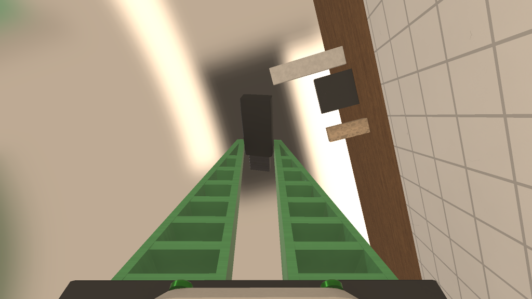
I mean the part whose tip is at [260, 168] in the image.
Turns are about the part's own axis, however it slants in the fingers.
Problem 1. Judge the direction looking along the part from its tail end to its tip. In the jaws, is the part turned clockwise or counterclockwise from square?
clockwise

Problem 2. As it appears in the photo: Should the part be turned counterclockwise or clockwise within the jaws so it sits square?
counterclockwise

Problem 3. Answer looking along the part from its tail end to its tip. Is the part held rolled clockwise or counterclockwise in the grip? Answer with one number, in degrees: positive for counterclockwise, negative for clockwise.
-13

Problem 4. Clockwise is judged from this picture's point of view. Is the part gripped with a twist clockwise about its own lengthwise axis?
yes
